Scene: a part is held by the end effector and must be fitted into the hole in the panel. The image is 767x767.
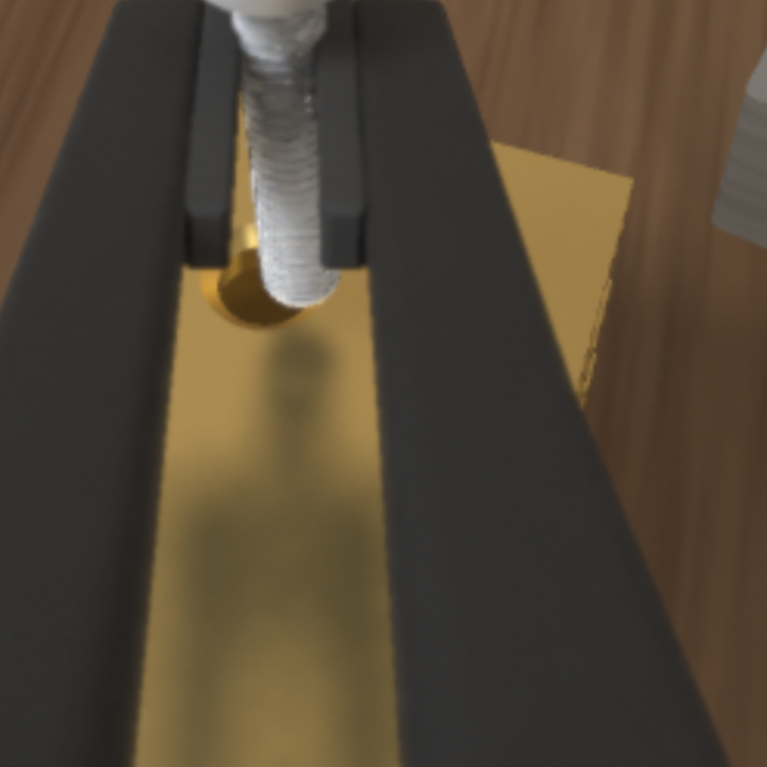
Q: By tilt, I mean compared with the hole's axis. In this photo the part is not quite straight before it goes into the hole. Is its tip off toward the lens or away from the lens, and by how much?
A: Away from the lens, 3°
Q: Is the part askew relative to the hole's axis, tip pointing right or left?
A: Right
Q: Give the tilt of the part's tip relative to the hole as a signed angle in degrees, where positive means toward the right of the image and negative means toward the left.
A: +3°
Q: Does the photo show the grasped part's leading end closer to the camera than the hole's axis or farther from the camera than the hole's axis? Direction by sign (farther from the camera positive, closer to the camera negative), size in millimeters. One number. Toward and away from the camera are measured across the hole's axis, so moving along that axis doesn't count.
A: -3.8
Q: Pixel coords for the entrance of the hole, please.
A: (264, 275)
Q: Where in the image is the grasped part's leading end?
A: (301, 275)
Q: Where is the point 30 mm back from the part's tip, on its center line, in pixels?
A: (279, 26)
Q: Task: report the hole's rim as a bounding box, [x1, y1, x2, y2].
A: [217, 236, 312, 315]
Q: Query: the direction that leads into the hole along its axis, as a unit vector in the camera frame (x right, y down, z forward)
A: [0.00, 0.69, 0.72]
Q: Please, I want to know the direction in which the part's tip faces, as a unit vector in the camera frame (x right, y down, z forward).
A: [0.05, 0.65, 0.75]
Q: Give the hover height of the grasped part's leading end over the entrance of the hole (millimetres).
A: 5.5 mm
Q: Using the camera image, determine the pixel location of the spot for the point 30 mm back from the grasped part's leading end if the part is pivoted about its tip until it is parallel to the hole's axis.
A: (303, 8)
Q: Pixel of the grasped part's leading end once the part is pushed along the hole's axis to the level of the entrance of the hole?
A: (301, 315)
